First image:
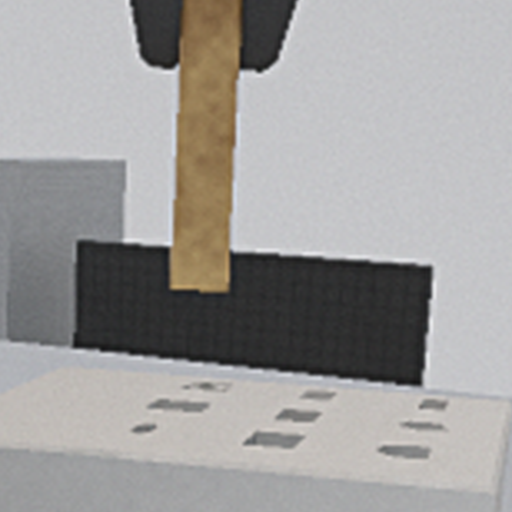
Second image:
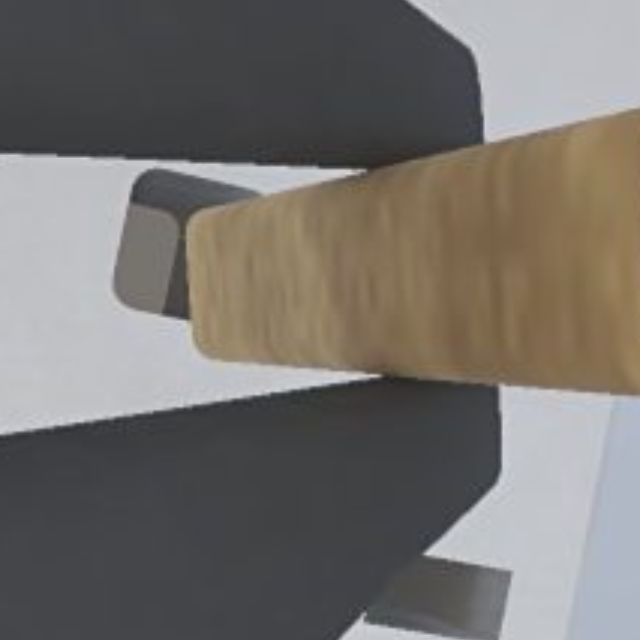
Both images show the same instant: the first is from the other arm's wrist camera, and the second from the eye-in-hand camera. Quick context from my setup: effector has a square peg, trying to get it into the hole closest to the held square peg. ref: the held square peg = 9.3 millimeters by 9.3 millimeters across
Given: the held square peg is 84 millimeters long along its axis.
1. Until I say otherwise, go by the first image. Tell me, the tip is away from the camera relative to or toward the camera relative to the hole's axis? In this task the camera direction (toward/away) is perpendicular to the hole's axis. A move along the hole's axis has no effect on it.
Away
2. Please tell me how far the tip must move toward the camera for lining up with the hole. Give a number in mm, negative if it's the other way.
1
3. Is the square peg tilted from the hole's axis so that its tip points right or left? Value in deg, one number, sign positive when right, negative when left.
0
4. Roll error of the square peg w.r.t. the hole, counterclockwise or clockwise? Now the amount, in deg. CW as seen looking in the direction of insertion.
Counterclockwise, 16 degrees
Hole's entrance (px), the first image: (178, 405)
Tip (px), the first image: (199, 287)
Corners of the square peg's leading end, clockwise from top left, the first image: (170, 283), (225, 285), (228, 290), (171, 289)
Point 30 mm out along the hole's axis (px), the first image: (187, 222)
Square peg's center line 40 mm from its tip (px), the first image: (210, 29)
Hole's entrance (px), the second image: (193, 249)
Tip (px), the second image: (265, 282)
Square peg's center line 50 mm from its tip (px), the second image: (490, 266)
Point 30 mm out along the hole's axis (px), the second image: (280, 237)
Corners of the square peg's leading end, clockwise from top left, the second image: (183, 209), (335, 202), (345, 353), (194, 363)
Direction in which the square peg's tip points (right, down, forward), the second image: [-0.39, -0.03, 0.92]
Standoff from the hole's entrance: 20 mm
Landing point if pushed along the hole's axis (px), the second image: (210, 284)
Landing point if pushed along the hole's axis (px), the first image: (193, 405)
